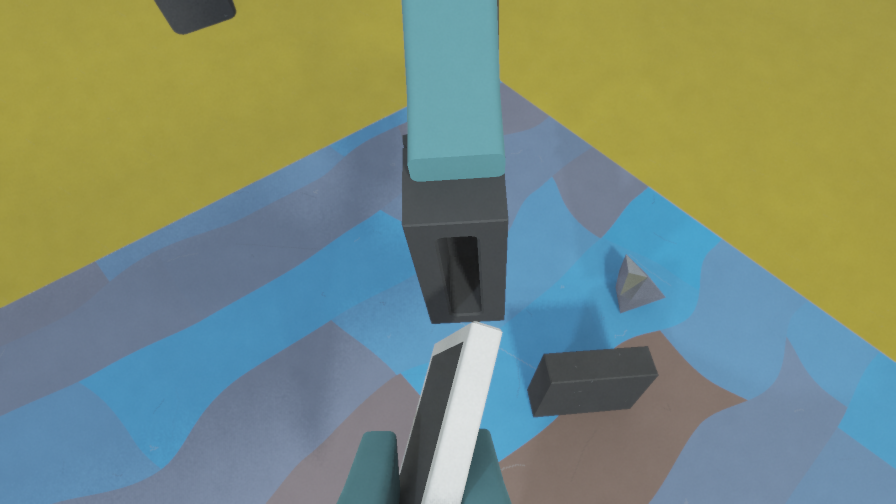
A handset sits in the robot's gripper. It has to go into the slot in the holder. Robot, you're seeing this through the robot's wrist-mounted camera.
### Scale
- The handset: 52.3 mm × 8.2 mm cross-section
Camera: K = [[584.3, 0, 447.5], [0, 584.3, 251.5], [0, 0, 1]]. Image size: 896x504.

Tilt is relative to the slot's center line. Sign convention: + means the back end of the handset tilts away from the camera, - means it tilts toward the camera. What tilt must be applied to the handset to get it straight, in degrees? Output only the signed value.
-7.7
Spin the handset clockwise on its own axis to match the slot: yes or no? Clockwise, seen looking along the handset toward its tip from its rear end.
No
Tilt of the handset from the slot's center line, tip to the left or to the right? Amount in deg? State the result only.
16.9° right
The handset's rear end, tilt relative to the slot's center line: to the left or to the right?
Left
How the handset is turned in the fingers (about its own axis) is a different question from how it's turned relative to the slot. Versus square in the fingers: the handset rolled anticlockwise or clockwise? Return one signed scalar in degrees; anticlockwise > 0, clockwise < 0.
-12.9
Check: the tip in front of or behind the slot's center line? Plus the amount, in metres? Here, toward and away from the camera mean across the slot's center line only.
0.0090 m behind
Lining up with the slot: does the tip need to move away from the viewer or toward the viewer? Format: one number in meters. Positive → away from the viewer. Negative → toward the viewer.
-0.0090
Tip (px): [464, 336]
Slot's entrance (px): [462, 282]
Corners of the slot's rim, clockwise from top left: [436, 239], [477, 237], [481, 314], [451, 315]
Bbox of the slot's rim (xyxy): [436, 237, 481, 315]
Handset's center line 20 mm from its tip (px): [446, 406]
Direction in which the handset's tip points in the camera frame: [0.26, -0.92, 0.30]
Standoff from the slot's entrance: 0.0132 m
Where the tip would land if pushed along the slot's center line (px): [462, 294]
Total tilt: 18.5°
